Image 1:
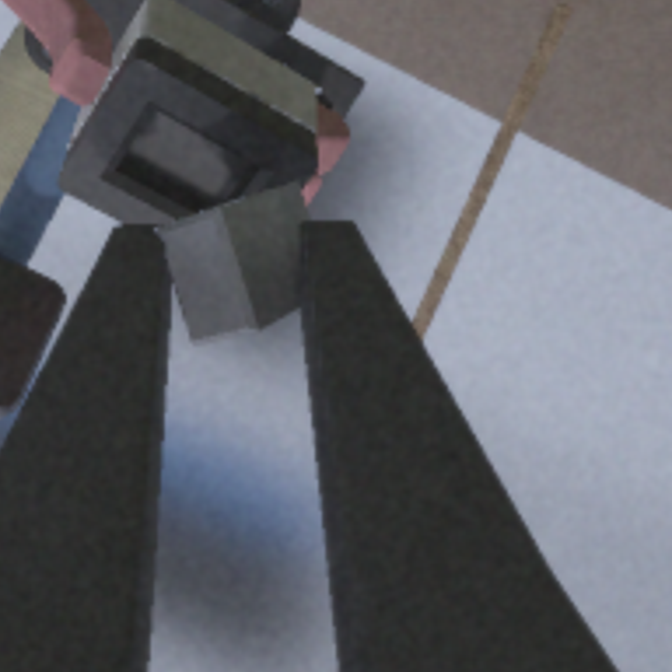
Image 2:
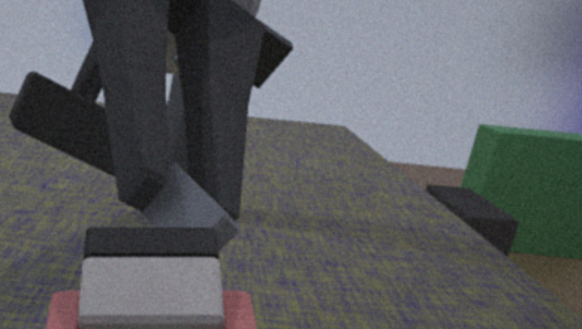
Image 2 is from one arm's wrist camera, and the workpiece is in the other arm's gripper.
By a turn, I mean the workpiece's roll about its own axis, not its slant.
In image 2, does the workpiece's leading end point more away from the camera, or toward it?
Toward
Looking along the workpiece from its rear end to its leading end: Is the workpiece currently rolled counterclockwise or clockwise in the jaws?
Counterclockwise
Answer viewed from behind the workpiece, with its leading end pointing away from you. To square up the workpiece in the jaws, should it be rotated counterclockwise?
No
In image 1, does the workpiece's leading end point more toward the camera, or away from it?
Away
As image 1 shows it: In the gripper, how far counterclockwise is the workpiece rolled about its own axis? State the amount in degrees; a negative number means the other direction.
18
